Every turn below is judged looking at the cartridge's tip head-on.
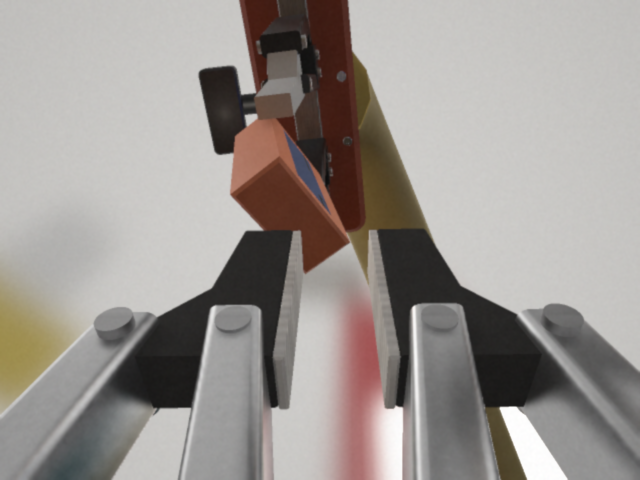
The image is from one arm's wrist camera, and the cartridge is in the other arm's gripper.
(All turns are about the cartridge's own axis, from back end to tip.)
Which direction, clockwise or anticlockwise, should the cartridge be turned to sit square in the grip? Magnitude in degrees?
29 deg clockwise
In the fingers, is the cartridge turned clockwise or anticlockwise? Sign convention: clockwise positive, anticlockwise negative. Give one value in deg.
-29
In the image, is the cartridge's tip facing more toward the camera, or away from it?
Toward
